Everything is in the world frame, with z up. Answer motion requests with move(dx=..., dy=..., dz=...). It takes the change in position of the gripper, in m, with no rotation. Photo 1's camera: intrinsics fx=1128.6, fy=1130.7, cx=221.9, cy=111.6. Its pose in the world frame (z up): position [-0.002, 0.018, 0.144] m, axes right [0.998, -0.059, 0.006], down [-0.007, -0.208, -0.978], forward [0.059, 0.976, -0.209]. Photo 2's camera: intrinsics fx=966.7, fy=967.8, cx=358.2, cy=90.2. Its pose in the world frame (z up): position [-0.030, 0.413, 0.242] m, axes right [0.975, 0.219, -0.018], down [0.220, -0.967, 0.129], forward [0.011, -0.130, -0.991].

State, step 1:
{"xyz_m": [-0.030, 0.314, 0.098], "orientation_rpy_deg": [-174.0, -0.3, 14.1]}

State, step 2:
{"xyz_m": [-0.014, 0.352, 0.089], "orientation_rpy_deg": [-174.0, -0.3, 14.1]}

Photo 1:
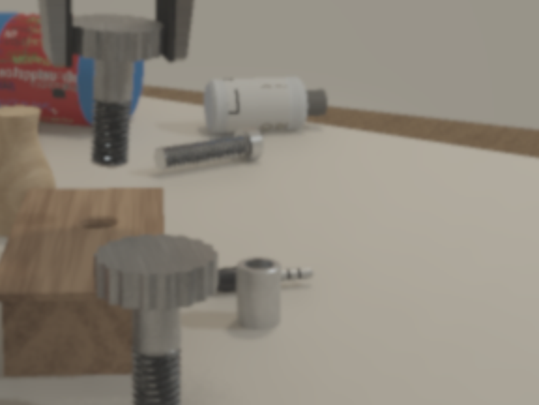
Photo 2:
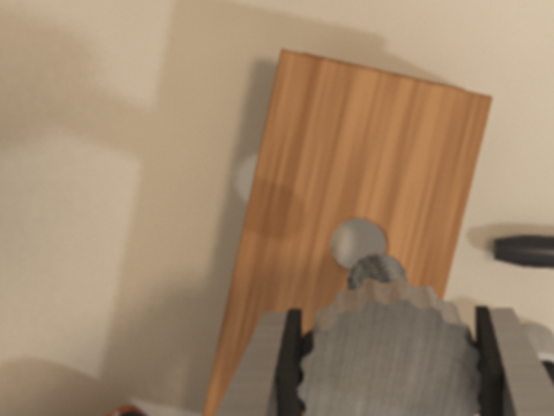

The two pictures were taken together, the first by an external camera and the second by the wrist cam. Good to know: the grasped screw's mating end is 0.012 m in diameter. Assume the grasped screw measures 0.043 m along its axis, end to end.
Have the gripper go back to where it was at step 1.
move(dx=-0.016, dy=-0.038, dz=0.009)

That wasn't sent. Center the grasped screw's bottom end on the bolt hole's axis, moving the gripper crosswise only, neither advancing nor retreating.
move(dx=-0.004, dy=0.000, dz=0.000)
